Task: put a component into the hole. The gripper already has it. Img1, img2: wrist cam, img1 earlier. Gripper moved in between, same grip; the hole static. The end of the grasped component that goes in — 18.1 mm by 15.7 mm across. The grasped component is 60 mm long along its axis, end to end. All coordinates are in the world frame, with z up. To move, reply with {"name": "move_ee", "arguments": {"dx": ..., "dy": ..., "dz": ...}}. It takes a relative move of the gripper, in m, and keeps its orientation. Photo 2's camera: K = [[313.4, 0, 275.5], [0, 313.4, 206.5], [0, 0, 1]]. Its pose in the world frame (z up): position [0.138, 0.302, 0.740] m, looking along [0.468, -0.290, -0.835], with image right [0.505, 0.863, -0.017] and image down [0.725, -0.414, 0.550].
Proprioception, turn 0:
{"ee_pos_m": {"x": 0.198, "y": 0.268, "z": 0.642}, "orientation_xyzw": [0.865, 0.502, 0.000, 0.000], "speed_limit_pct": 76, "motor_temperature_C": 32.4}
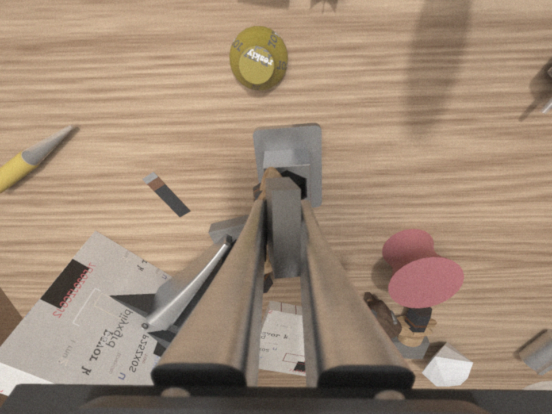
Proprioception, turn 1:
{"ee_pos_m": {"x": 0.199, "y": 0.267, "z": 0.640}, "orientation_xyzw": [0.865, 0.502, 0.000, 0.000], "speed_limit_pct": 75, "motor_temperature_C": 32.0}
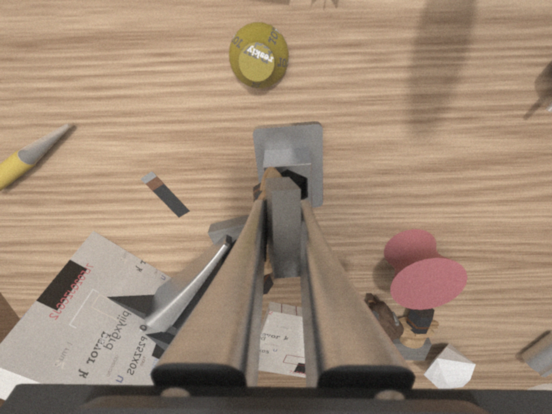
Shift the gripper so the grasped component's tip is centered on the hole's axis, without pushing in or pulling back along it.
{"name": "move_ee", "arguments": {"dx": 0.004, "dy": 0.010, "dz": 0.000}}

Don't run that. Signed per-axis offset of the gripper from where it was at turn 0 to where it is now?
{"x": 0.001, "y": -0.001, "z": -0.002}

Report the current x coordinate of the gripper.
0.199 m

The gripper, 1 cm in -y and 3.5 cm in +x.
{"name": "move_ee", "arguments": {"dx": 0.035, "dy": -0.010, "dz": 0.000}}
